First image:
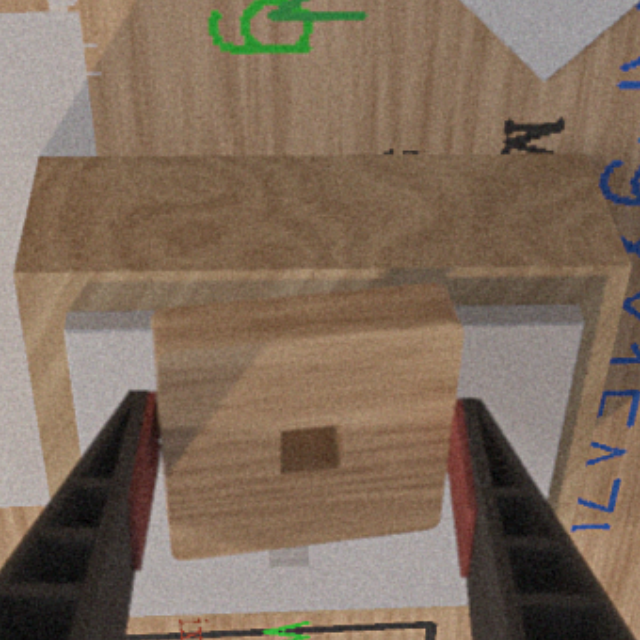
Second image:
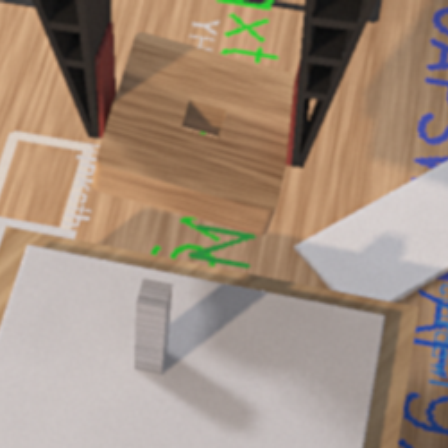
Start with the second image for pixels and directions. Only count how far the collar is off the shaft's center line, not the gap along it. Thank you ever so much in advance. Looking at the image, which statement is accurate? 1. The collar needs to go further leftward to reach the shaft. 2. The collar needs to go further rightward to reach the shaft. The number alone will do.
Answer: 1

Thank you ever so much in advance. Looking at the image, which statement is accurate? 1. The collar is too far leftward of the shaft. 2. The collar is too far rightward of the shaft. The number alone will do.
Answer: 2

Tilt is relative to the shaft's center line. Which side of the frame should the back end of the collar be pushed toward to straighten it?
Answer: Left

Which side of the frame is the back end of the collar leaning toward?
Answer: Right

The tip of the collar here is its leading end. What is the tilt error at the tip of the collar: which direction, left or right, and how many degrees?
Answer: Left, 7°

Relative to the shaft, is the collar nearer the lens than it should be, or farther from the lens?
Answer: Farther

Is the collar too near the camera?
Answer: No
